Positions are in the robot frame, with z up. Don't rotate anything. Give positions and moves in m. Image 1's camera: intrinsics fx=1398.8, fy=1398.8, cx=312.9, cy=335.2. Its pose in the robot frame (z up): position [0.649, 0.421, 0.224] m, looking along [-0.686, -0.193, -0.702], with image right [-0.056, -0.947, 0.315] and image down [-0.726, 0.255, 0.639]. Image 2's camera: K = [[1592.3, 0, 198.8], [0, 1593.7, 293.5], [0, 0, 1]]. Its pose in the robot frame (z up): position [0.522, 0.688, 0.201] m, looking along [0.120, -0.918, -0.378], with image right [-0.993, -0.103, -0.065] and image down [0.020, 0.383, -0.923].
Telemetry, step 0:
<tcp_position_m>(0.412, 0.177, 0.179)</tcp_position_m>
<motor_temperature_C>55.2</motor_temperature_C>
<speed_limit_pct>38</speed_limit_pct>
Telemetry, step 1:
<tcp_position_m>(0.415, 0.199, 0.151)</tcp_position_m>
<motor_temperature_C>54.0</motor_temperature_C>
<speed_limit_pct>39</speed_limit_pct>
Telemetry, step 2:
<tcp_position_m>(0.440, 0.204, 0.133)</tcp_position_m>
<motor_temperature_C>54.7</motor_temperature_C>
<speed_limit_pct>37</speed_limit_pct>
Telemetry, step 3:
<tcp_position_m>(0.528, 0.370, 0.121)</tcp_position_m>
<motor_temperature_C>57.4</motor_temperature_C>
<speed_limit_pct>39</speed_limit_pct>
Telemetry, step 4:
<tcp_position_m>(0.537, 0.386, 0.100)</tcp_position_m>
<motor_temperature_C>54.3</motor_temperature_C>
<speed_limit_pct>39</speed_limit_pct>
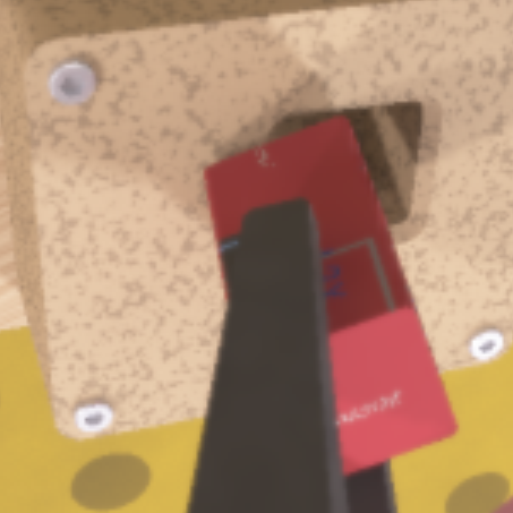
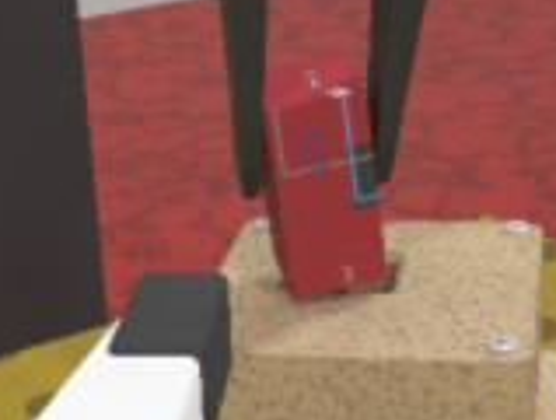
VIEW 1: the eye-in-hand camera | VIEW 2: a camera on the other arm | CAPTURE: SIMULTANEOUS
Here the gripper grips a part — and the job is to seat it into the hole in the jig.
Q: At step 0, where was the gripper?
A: (0.412, 0.177, 0.179)

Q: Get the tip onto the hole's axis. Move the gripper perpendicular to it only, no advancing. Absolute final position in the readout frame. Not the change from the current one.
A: (0.534, 0.377, 0.100)

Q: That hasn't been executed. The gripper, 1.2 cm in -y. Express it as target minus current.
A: (0.000, -0.012, 0.000)
